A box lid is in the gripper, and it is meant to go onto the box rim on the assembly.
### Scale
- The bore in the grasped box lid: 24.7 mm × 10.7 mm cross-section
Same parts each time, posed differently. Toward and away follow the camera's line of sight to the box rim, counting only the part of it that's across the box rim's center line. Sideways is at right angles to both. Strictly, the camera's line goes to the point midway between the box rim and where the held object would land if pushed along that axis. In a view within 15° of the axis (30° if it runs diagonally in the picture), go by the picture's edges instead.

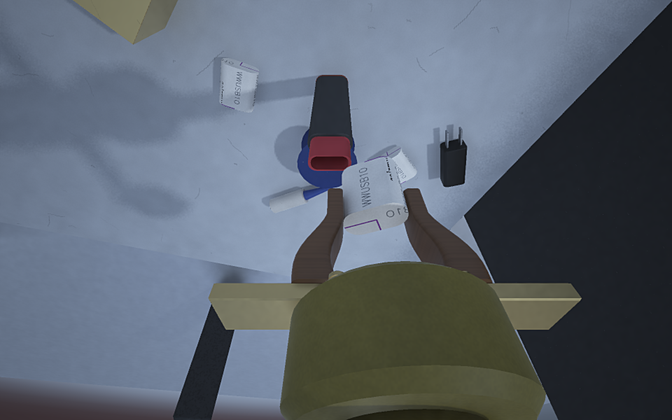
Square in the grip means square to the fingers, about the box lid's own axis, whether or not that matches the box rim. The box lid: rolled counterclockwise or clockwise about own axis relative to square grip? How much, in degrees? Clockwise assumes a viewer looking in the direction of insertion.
Counterclockwise, 22 degrees

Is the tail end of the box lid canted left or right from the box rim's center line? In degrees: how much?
0 degrees

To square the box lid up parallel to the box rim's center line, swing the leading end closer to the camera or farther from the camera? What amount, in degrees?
0 degrees

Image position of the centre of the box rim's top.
(329, 163)

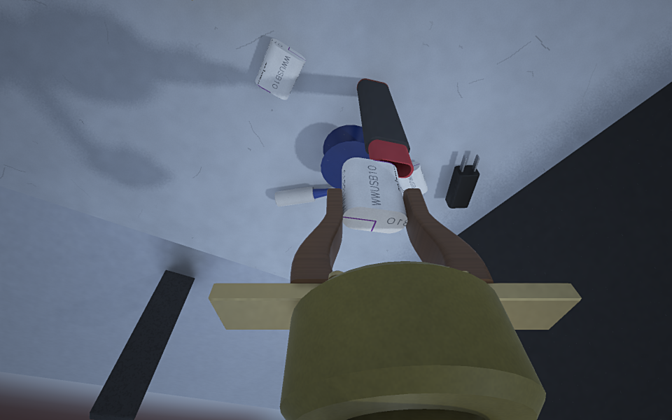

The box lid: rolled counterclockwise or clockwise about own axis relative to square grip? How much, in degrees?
Clockwise, 10 degrees

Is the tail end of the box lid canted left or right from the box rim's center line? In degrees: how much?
Left, 1 degree

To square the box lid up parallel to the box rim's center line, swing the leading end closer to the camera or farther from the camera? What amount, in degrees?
Farther, 3 degrees

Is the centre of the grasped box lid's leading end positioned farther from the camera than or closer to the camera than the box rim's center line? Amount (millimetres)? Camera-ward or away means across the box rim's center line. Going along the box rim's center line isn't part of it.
Closer, 6.6 mm

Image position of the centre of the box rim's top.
(392, 168)

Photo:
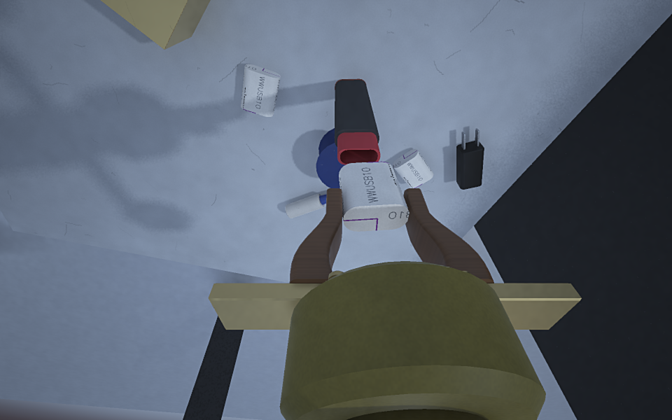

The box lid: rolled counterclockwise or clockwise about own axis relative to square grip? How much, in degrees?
Counterclockwise, 2 degrees

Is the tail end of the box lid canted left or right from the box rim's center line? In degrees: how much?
Right, 3 degrees

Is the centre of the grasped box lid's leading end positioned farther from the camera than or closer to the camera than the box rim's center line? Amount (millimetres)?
Farther, 3.7 mm

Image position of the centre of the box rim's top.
(358, 156)

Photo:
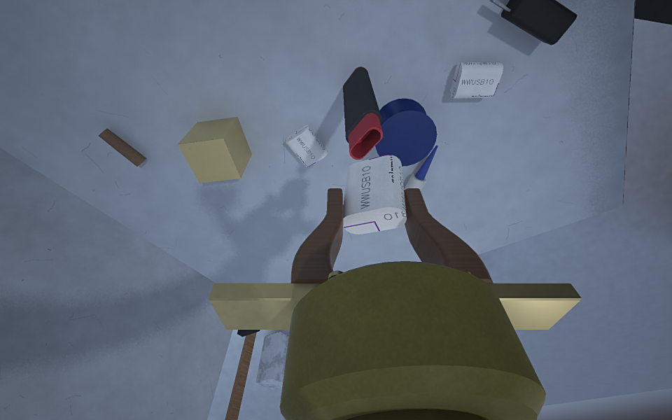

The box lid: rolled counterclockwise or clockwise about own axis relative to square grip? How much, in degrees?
Counterclockwise, 24 degrees

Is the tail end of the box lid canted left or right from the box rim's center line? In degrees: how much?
Left, 7 degrees

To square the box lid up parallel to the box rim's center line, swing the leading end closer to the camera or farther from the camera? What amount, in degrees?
Farther, 7 degrees

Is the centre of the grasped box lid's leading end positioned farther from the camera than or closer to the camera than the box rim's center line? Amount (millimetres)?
Farther, 1.9 mm

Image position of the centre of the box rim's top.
(365, 144)

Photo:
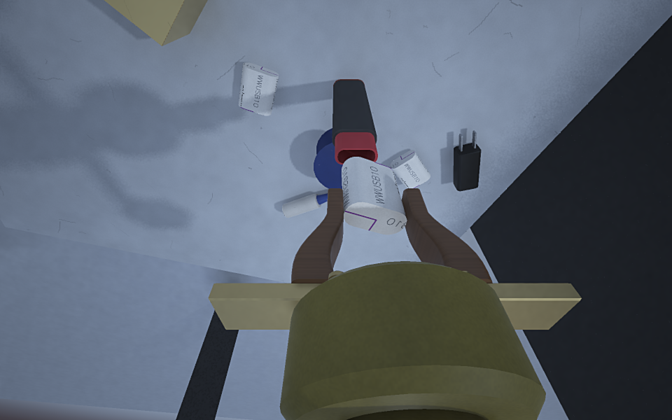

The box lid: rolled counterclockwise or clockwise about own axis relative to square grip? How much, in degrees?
Clockwise, 22 degrees

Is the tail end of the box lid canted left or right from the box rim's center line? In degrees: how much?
0 degrees

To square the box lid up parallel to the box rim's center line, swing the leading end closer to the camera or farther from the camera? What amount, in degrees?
Farther, 2 degrees

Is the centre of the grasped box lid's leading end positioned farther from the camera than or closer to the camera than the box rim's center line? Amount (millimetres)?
Farther, 3.4 mm

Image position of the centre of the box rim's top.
(356, 156)

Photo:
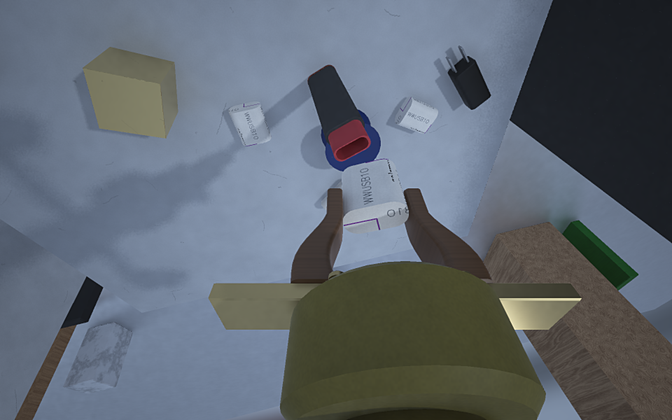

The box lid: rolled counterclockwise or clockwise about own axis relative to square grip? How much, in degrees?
Counterclockwise, 16 degrees

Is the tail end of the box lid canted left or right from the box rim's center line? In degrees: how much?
Left, 9 degrees

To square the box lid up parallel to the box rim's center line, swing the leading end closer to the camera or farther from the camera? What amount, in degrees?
Closer, 8 degrees

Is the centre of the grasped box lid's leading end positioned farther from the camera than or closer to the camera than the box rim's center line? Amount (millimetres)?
Closer, 1.3 mm

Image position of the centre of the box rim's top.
(352, 148)

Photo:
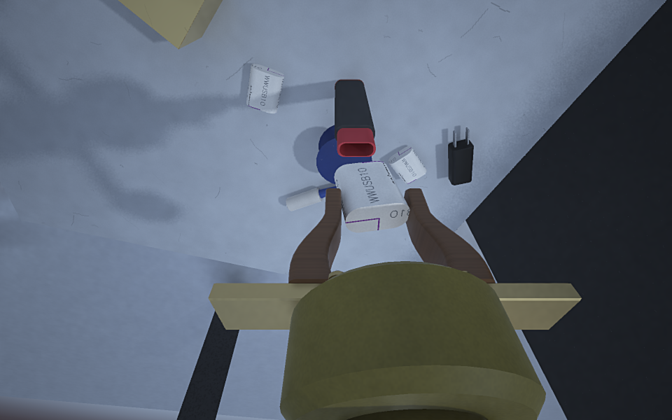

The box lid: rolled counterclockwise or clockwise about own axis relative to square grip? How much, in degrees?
Counterclockwise, 2 degrees

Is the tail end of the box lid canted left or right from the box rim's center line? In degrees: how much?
Right, 8 degrees

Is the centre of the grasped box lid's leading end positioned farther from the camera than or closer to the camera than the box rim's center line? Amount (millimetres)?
Closer, 2.0 mm

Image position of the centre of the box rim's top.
(356, 149)
